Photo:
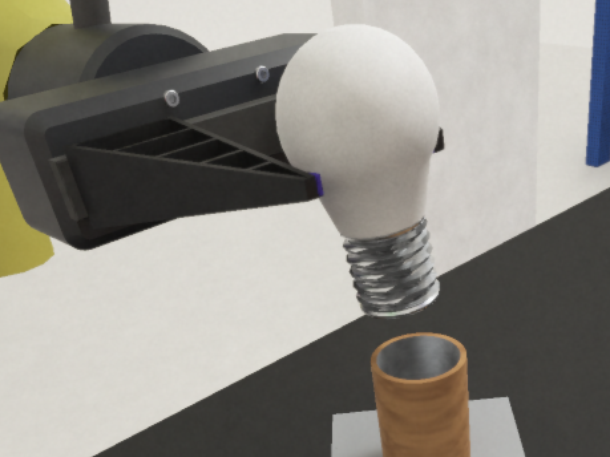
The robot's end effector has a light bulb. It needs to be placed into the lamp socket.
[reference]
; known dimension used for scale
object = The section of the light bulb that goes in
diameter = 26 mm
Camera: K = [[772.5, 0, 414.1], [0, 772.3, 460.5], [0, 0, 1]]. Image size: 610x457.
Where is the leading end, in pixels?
x=400, y=299

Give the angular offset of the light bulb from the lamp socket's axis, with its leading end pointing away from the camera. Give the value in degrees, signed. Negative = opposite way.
-1

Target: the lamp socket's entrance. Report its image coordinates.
x=418, y=356

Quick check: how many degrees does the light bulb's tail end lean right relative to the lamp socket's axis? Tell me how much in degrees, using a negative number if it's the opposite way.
-7

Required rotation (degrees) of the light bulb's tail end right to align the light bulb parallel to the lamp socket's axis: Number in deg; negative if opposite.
7

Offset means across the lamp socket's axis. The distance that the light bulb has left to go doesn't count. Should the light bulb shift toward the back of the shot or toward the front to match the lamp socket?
Toward the front

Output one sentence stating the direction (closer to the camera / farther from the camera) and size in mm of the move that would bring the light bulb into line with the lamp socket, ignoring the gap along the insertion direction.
Move it 3.8 mm closer to the camera.

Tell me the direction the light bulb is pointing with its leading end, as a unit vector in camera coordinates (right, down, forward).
[0.19, 0.77, 0.61]

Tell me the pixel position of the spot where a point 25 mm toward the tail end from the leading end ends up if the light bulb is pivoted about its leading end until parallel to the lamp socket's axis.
x=392, y=220

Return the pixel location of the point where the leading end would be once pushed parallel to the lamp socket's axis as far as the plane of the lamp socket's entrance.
x=405, y=351
